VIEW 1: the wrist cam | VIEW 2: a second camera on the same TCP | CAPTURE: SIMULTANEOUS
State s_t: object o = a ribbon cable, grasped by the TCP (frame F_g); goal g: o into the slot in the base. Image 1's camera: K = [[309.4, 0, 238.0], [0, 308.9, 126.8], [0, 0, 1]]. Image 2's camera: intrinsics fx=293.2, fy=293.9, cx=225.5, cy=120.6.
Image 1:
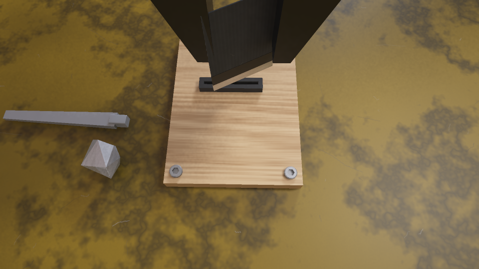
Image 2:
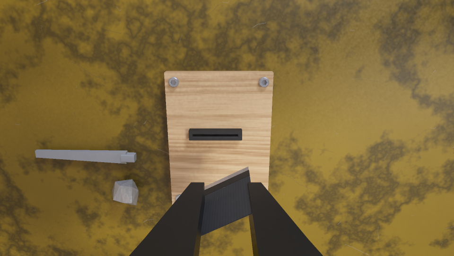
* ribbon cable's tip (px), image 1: (243, 77)
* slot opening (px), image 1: (230, 82)
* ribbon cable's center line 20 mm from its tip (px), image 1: (243, 46)
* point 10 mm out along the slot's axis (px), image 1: (230, 71)
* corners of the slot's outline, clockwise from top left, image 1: (203, 81), (257, 81), (257, 84), (203, 83)
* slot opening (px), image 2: (215, 135)
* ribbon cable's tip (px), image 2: (225, 177)
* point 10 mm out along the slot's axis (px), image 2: (214, 141)
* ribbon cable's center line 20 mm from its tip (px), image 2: (225, 197)
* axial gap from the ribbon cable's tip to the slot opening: 26.9 mm
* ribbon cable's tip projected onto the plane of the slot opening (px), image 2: (226, 156)
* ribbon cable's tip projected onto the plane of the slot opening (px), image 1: (243, 107)
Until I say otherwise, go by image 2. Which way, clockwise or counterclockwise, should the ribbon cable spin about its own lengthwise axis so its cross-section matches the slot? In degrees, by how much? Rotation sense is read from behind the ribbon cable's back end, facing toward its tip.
27 degrees clockwise
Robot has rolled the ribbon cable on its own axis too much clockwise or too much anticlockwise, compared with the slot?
anticlockwise
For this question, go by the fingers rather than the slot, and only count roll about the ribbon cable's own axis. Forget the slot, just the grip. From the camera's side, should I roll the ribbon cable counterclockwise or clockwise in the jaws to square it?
clockwise
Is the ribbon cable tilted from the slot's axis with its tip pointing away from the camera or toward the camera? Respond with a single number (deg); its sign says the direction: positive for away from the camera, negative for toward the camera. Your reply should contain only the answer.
1
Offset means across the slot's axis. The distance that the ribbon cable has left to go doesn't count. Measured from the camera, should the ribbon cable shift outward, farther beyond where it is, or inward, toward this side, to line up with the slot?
Inward
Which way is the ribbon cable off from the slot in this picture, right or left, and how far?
Right, 7.3 mm
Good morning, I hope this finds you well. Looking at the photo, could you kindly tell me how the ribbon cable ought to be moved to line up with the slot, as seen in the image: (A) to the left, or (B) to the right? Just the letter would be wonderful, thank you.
A
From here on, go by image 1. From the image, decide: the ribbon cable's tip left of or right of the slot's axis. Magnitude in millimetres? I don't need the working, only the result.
5.8 mm right
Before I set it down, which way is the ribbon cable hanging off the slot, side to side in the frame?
Right
